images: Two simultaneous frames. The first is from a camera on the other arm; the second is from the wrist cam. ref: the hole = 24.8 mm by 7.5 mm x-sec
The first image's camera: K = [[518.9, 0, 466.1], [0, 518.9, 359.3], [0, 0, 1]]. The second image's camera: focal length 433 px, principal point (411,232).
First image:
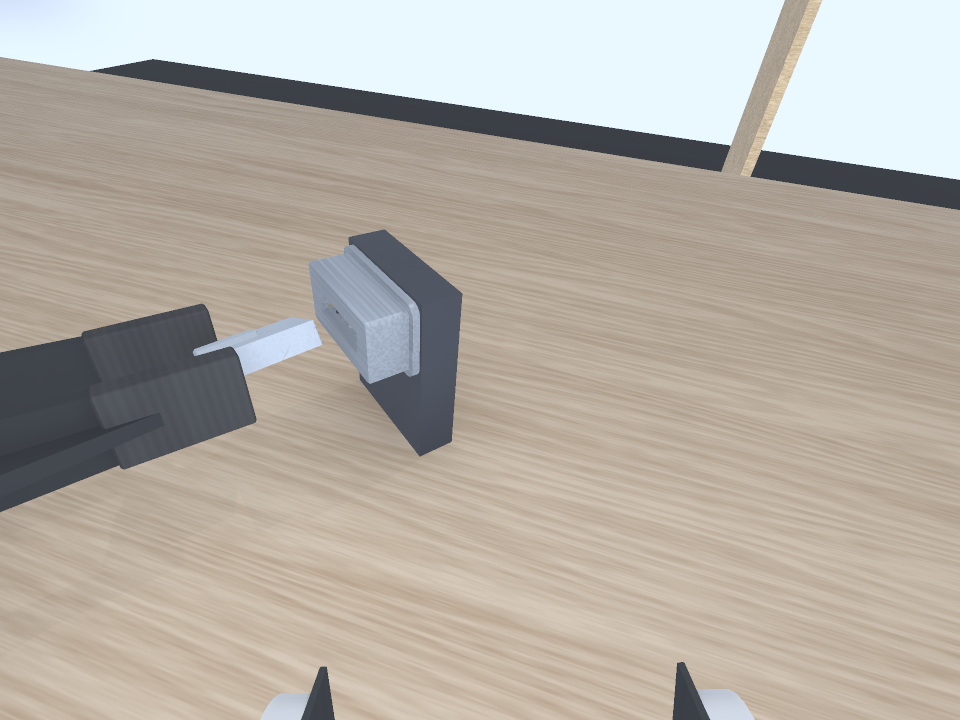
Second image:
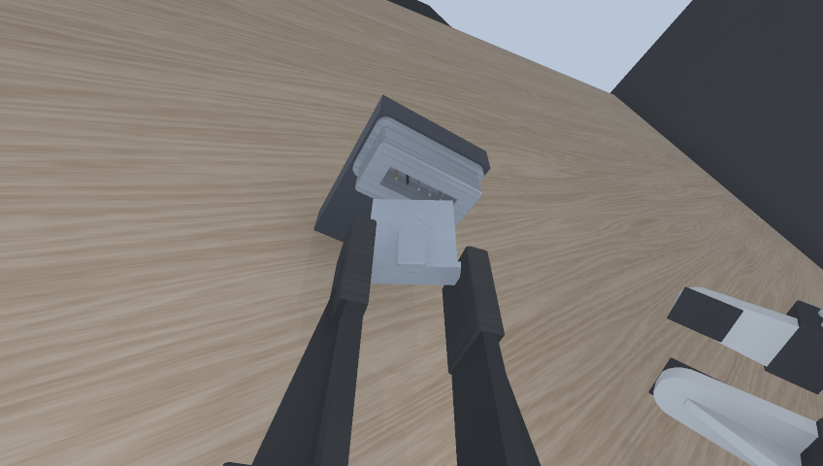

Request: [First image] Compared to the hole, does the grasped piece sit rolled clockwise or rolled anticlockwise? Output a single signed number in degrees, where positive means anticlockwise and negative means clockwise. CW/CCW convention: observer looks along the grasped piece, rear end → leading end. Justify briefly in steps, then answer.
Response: Across its leading end, its midline runs from (301,318) to (310,341)
Matched to the hole, that would run from (303,319) to (308,339)
So it's rolled about 29° anticlockwise
Final answer: 29
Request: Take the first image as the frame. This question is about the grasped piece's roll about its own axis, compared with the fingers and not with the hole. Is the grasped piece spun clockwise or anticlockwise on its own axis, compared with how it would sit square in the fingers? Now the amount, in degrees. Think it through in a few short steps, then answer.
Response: Across its leading end, its midline runs from (301,318) to (310,341)
Square in the fingers, that would run from (303,318) to (309,340)
So it's rolled about 19° anticlockwise
Final answer: 19° anticlockwise
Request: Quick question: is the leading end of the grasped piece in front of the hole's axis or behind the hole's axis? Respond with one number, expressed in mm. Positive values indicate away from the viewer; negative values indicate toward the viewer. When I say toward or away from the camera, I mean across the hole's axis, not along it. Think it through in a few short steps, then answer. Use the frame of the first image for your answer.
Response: The first image: leading end at (306,329), hole at (337,321)
The second image: leading end at (412,207), hole at (418,192)
Let g be the gap along the axis, d the offset away from the first image's camera, and s the offset downward in the first image
s ≈ -0.1 mm
In the first image it looks 8.6 mm out along the axis: 0.96 g + 0.29 d = 8.6
In the second image it looks -1.9 mm across the axis (right is positive): -1.0 d + 0.09 s = -1.9
Solving: g = 8.4 mm, d = 1.9 mm
Final answer: 1.9
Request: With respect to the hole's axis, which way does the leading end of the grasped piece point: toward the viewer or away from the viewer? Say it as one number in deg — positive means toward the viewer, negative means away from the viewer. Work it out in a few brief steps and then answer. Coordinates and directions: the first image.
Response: If it were straight, the grasped piece would be seen about 76° from end-on
It's seen about 78° from end-on
Its rear end leans 78 - 76 = 2° away from the viewer, so its leading end points toward the viewer
Final answer: 2
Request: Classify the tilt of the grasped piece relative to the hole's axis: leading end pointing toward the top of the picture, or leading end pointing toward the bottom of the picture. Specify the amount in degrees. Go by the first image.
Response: 4° up
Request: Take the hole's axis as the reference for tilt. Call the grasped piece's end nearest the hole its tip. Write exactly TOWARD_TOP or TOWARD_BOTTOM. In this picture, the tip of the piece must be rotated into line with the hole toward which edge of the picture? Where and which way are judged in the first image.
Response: TOWARD_BOTTOM
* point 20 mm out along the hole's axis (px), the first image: (264,342)
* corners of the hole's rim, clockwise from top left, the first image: (318,288), (356,332), (358,355), (321,310)
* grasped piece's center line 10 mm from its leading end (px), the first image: (270,343)
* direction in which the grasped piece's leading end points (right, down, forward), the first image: [0.81, -0.38, 0.45]
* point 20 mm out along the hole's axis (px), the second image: (419,231)
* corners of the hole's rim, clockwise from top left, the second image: (390,166), (457,199), (445,215), (379,184)
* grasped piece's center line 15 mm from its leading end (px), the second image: (411,242)
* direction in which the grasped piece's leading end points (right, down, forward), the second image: [0.02, -0.69, 0.72]
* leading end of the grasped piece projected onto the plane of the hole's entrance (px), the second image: (412,192)
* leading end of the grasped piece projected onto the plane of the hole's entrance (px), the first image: (335,321)
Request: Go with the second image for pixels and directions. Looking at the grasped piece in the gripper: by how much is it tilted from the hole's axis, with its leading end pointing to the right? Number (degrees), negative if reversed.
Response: 1
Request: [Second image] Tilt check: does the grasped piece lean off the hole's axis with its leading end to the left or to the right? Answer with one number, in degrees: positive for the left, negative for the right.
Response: -1
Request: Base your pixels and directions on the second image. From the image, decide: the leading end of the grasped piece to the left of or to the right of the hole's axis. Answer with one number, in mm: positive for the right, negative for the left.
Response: -1.9
